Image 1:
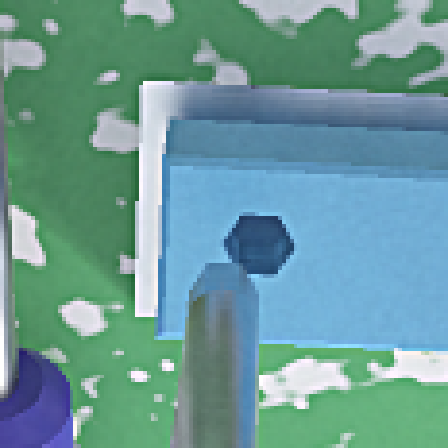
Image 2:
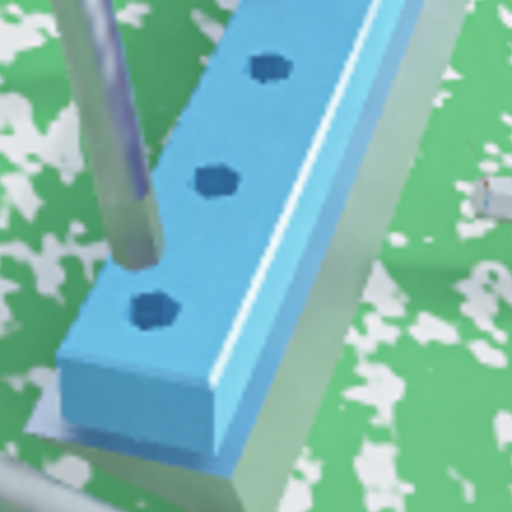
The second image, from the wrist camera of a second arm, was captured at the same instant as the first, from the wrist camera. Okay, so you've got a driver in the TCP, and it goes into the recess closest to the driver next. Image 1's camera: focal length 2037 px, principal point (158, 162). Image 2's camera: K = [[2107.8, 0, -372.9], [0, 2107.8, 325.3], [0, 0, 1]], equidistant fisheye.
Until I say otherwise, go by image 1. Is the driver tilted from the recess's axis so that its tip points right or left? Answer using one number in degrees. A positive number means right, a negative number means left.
0
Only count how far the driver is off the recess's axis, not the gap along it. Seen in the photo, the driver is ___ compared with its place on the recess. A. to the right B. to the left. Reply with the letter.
B
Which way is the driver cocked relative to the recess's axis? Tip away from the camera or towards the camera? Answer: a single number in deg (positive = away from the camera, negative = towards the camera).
7
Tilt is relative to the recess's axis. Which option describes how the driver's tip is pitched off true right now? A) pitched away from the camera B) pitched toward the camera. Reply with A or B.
A
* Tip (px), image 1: (224, 291)
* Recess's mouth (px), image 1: (258, 245)
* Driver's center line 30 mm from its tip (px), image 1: (216, 401)
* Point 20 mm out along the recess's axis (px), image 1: (256, 333)
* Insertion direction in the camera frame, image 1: [0.06, -0.35, 0.94]
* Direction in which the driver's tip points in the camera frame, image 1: [0.05, -0.22, 0.97]
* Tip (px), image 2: (140, 257)
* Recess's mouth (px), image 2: (151, 310)
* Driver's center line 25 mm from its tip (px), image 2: (98, 75)
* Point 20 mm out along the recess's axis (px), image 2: (143, 178)
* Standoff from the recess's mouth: 11 mm
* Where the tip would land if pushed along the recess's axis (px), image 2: (144, 328)
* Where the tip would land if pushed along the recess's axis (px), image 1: (227, 245)
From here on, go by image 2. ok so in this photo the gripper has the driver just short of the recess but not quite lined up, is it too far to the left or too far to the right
too far to the left
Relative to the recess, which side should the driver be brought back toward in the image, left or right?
Right
